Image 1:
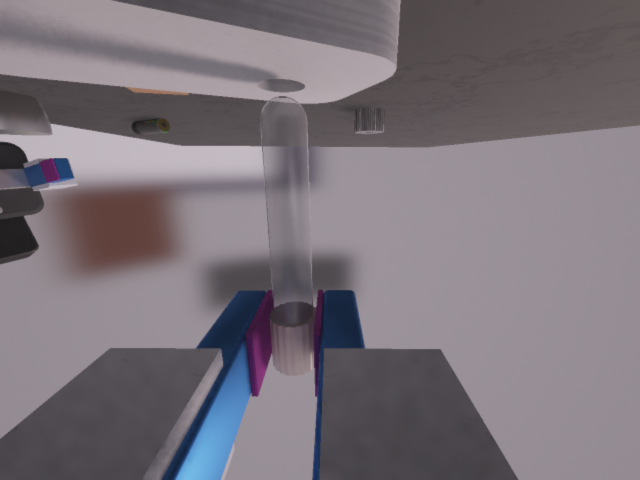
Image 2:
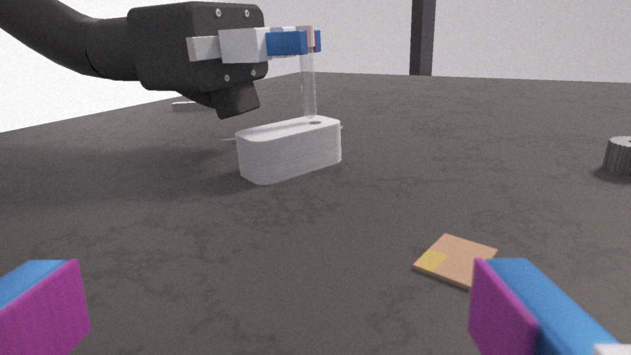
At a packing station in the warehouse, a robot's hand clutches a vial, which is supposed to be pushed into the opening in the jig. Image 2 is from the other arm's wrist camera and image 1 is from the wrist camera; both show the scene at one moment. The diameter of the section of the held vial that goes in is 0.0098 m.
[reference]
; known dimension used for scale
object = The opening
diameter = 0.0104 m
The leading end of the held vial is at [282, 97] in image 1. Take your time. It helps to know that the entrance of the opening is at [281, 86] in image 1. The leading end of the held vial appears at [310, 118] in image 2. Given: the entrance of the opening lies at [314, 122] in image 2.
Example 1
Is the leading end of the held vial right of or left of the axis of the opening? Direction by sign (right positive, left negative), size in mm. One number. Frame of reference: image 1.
0
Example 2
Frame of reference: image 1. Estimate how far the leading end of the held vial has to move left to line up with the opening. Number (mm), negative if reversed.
0
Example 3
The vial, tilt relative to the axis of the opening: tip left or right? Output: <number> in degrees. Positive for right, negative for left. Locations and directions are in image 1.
-0.7
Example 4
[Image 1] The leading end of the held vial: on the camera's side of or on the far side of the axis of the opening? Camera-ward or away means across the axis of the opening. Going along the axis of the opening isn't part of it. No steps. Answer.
camera's side
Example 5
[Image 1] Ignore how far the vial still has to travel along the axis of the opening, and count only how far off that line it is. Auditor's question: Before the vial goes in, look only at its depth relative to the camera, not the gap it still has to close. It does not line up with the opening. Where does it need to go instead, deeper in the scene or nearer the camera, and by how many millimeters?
Deeper in the scene, 4 mm
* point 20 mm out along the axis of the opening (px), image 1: [285, 180]
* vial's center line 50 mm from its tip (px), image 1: [293, 313]
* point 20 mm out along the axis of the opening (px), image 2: [313, 95]
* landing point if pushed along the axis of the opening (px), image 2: [310, 122]
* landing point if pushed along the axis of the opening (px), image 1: [282, 80]
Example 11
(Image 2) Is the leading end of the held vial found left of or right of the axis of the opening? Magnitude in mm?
left, 3 mm
